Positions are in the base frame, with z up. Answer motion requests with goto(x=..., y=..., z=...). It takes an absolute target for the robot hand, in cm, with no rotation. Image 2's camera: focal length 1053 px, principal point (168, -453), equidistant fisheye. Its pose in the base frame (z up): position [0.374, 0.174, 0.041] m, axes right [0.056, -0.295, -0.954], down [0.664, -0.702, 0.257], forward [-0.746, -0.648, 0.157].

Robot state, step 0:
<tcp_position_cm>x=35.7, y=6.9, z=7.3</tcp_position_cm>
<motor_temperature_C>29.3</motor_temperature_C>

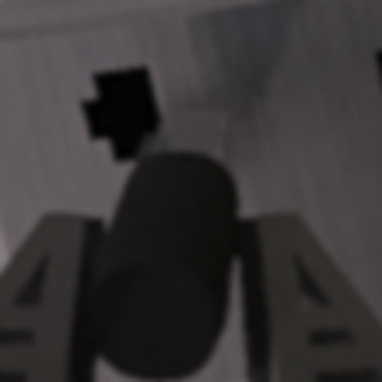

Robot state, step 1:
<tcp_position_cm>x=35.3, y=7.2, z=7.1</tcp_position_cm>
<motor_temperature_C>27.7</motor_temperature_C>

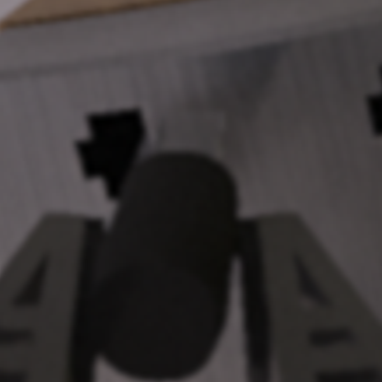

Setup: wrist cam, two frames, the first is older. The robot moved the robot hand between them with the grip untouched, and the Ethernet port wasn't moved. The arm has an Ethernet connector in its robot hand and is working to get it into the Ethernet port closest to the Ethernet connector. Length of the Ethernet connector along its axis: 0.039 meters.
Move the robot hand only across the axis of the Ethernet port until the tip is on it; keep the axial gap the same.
goto(x=35.3, y=7.2, z=8.0)
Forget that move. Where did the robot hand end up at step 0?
x=35.7, y=6.9, z=7.3
